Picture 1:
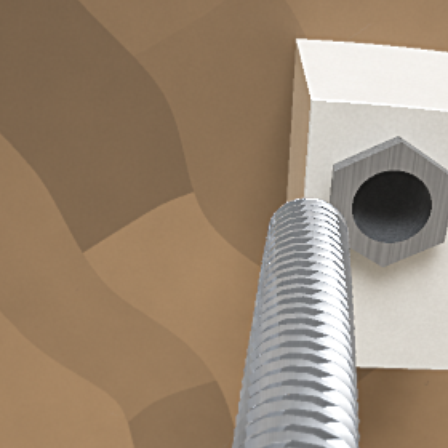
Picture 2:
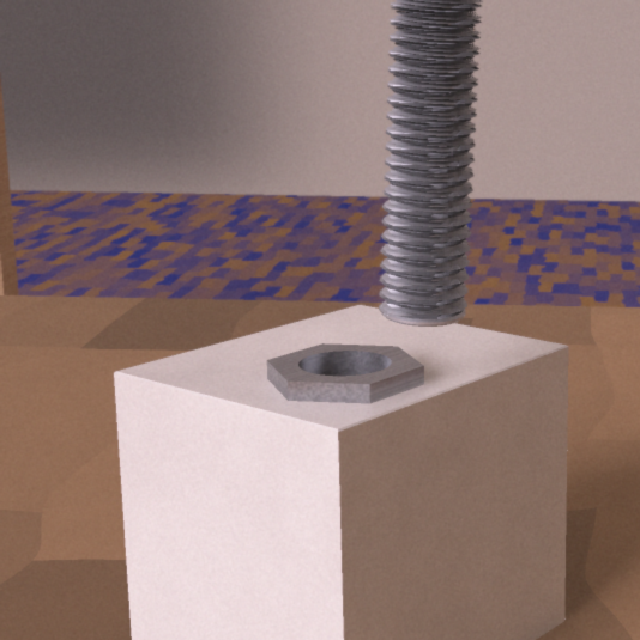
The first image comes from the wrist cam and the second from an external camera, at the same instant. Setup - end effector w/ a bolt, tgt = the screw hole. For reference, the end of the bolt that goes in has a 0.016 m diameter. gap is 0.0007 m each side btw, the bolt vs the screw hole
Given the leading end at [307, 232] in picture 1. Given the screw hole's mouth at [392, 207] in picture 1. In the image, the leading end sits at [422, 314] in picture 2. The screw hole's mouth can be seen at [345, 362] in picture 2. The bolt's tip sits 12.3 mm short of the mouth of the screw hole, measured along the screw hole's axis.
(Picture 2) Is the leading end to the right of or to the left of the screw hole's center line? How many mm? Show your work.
Leading end at [422, 314], screw hole at [345, 362]
Gap along the axis ≈ 12.3 mm
Pushed straight in, it lands at [423, 379]
Its miss has a component of 78.1 px to the right
Scale that way ≈ 5.44 px/mm
Offset = 78.1 / 5.44 = 14.4 mm
So: right, 14.4 mm
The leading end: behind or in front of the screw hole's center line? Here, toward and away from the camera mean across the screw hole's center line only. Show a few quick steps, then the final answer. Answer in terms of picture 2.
Picture 2: leading end at [422, 314], screw hole at [345, 362]
Picture 1: leading end at [307, 232], screw hole at [392, 207]
Let g be the gap along the axis, d the offset away from picture 2's camera, and s the offset to the right in picture 2
s ≈ 14.4 mm
In picture 2 it looks 8.4 mm out along the axis: 0.96 g + 0.27 d - 0.01 s = 8.4
In picture 1 it looks -1.2 mm out along the axis: 0.46 g + 0.85 d + 0.24 s = -1.2
Solving: g = 12.3 mm, d = -12.1 mm
So: in front
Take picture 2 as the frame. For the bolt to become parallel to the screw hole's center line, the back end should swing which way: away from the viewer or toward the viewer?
away
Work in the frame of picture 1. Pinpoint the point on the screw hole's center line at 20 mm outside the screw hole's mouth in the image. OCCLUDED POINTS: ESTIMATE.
[409, 254]
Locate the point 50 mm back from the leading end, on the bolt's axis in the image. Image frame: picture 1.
[298, 403]
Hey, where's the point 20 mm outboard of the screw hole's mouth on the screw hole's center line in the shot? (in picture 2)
[342, 259]
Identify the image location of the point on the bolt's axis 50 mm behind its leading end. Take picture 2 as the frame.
[435, 33]
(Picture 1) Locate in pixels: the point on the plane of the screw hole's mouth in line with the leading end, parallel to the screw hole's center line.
[304, 205]
